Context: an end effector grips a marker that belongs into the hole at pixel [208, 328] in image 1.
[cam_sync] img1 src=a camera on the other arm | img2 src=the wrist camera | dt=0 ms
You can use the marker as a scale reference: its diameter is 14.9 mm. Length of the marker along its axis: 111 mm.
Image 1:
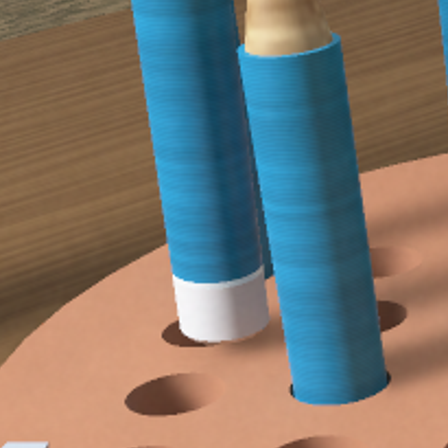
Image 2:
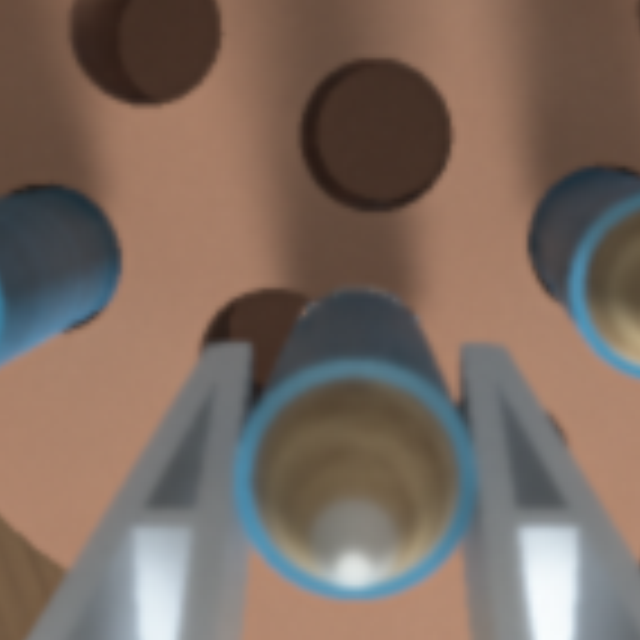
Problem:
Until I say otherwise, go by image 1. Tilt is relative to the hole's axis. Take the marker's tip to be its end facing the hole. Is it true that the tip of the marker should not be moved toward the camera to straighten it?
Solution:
No

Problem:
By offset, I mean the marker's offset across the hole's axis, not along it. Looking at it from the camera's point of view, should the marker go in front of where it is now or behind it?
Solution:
behind

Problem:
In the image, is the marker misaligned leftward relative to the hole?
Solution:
No

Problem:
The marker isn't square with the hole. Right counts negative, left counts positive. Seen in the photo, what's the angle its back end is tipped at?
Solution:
-2°
